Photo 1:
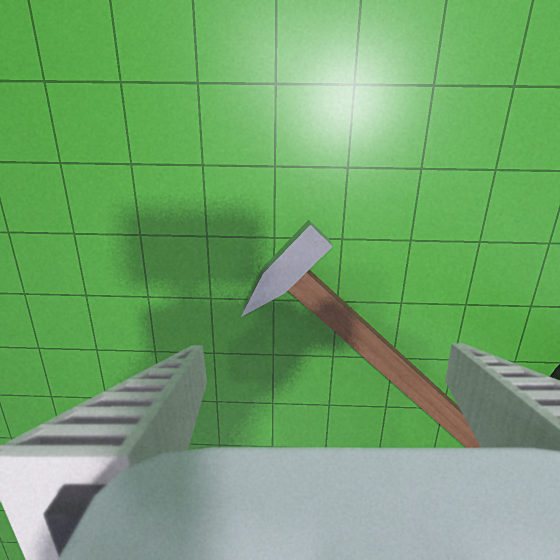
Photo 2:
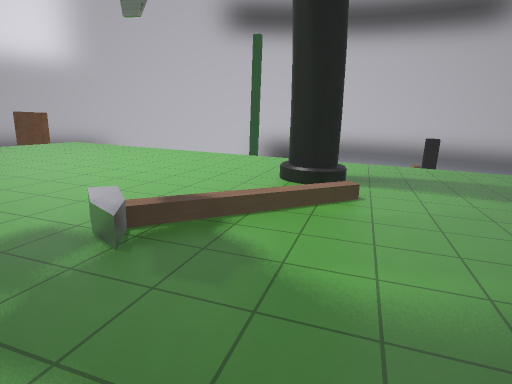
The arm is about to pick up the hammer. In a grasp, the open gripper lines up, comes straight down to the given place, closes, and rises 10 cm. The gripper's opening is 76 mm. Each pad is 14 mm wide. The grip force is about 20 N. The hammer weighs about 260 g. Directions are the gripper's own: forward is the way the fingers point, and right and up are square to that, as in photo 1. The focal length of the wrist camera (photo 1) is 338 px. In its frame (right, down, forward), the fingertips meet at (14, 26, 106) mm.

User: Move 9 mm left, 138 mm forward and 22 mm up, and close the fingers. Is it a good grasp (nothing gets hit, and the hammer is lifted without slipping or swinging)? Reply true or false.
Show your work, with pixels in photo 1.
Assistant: Open fingertips: (236, 219) and (348, 217)
Their height above the table: 13 mm
Way in: clear.
The fingers overlap it by 8 mm from their tips.
They only catch its edge, so the first finger pushes it aside.
Answer: false
